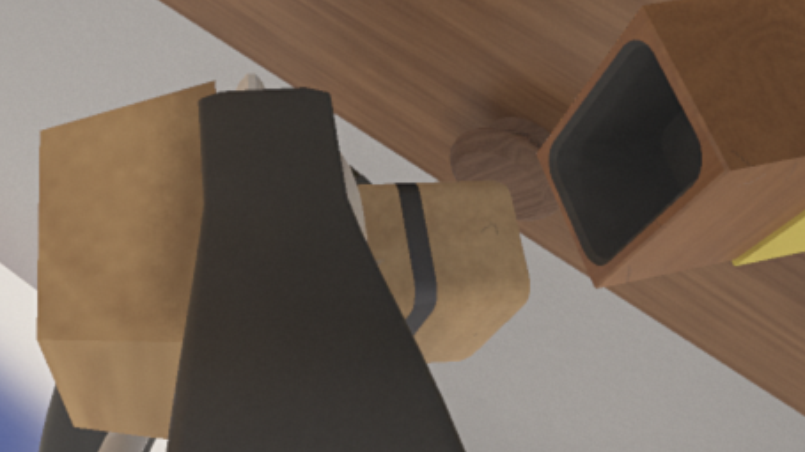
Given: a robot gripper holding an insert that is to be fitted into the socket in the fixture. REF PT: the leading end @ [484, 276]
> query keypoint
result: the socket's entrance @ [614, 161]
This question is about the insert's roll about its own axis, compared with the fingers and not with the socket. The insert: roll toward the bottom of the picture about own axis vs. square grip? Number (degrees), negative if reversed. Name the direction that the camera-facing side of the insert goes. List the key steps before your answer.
Across its leading end, its midline runs from [473, 222] to [496, 332]
Square in the fingers, that would run from [470, 227] to [499, 328]
So it's rolled about 9° toward the bottom of the picture
=> 9
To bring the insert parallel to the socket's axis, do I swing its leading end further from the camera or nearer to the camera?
further
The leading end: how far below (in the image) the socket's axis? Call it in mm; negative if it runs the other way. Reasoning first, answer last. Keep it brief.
Leading end at [484, 276], socket at [614, 161]
Gap along the axis ≈ 20.0 mm
Pushed straight in, it lands at [599, 252]
Its miss has a component of 86.5 px toward the bottom of the picture
Scale that way ≈ 6.36 px/mm
Offset = 86.5 / 6.36 = 13.6 mm
=> 13.6
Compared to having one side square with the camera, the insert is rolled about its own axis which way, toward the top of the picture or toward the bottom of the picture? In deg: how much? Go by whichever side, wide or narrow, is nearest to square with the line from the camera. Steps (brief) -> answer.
Across its leading end, its midline runs from [473, 222] to [496, 332]
Square to the camera, that would run from [481, 216] to [487, 335]
So it's rolled about 22° toward the top of the picture
=> 22° up
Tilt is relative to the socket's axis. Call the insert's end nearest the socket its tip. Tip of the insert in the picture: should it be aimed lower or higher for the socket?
higher
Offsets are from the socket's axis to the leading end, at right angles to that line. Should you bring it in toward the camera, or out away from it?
In toward the camera
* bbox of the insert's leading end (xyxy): [446, 176, 534, 361]
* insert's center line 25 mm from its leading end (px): [329, 283]
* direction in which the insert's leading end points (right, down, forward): [1.00, -0.04, 0.09]
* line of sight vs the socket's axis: 57°
